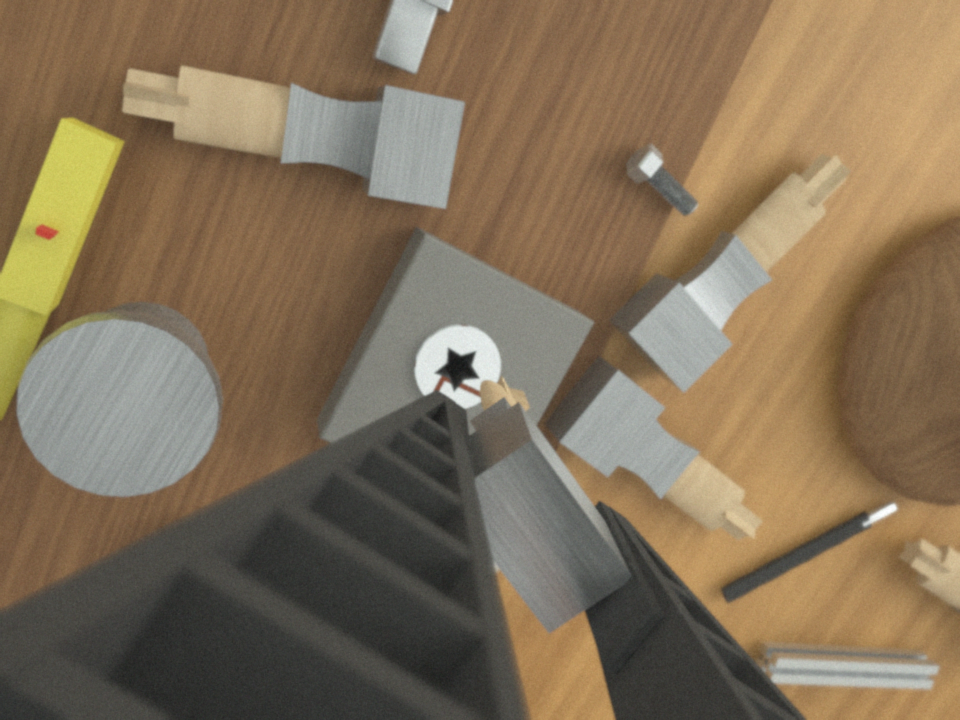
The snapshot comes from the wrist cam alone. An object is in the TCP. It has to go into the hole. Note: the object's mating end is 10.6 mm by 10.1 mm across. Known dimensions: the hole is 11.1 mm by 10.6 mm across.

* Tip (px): (500, 397)
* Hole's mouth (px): (458, 368)
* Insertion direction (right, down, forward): [-0.23, -0.28, 0.93]
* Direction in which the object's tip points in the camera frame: [-0.04, -0.21, 0.98]
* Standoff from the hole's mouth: 30.0 mm
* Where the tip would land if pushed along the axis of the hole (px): (472, 361)
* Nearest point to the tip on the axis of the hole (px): (485, 405)

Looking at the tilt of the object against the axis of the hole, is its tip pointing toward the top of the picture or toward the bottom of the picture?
Down

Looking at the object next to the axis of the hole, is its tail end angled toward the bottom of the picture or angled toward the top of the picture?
Up

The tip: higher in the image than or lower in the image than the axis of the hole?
Higher

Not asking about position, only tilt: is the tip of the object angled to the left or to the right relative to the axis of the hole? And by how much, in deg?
Right, 11°

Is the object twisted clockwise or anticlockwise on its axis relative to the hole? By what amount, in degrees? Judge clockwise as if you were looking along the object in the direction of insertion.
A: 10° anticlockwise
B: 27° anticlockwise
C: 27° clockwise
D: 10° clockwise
C

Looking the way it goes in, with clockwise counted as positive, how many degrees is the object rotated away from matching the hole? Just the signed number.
+27
